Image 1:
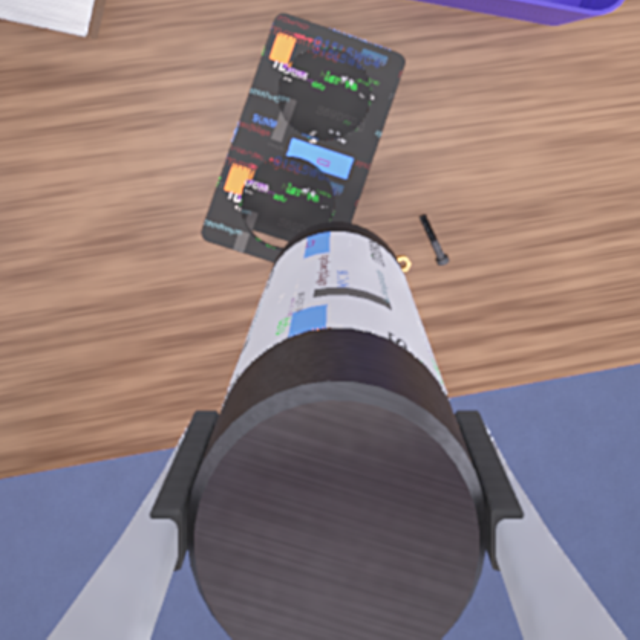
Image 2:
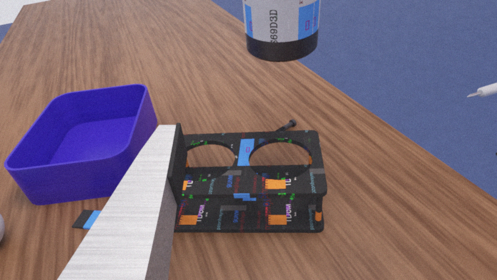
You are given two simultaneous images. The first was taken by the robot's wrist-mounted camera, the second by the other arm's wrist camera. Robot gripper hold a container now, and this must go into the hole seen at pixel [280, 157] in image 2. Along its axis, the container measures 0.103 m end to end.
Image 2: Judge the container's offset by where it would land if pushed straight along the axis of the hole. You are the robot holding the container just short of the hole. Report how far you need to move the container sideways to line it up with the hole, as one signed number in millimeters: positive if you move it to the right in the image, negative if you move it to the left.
-4 mm
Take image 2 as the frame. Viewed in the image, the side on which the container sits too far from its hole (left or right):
Right
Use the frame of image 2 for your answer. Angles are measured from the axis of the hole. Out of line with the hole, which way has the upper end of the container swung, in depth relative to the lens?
Toward the lens
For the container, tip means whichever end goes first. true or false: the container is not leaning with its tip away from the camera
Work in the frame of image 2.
false
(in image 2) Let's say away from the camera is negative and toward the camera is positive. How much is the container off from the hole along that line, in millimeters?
-26 mm
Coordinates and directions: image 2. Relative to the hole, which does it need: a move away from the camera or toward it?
toward
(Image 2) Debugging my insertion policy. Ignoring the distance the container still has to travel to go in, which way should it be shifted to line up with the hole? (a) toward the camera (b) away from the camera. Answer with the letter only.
a
